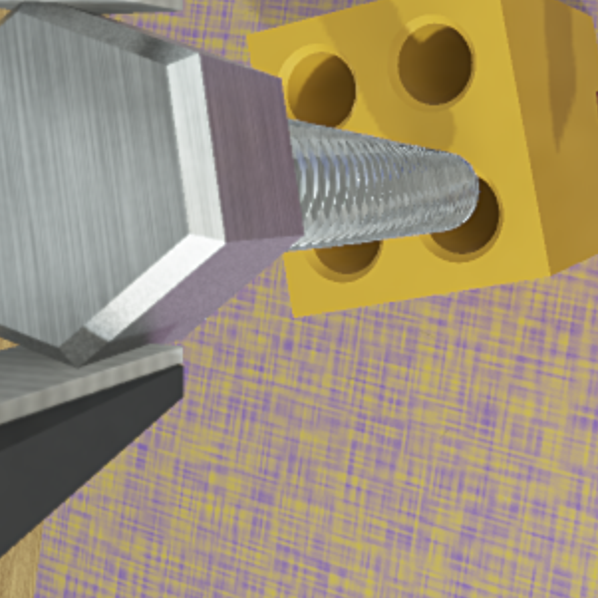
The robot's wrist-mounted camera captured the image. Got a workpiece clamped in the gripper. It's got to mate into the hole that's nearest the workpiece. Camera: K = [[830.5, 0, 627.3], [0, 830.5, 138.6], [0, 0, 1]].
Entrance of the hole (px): (457, 213)
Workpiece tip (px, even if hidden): (441, 191)
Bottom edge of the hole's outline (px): (463, 254)
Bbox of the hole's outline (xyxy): [419, 171, 496, 255]
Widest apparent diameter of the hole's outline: 83 px
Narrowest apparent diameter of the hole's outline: 76 px
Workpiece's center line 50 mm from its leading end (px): (362, 188)
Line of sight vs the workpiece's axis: 16°
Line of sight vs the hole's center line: 27°
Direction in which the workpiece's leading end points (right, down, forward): [0.07, 0.07, 1.00]
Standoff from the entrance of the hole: 10 mm
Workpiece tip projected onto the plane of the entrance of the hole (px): (459, 188)
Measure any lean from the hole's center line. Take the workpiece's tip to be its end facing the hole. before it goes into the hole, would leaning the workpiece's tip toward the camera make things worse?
no
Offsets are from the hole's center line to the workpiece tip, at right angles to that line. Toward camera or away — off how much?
1 mm toward the camera.
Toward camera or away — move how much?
1 mm away from the camera.
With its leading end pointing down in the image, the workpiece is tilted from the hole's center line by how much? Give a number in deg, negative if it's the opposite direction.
2
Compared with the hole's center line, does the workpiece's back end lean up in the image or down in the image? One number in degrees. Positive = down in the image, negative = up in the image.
-2
